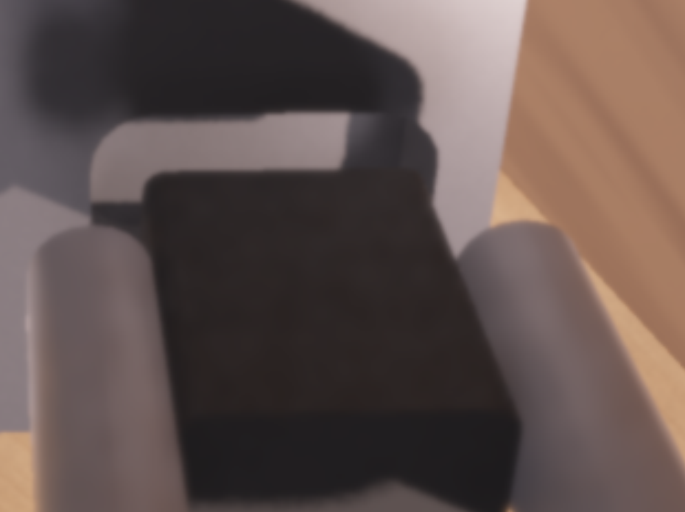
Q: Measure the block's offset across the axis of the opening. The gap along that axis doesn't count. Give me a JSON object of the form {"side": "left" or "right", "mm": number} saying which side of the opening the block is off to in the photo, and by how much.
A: {"side": "right", "mm": 1.0}
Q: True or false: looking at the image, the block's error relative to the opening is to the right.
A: True
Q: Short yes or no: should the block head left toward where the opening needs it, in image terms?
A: Yes
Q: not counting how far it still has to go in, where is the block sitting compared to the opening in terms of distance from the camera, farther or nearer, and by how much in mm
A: nearer, 3.1 mm
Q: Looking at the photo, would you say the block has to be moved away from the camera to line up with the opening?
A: Yes
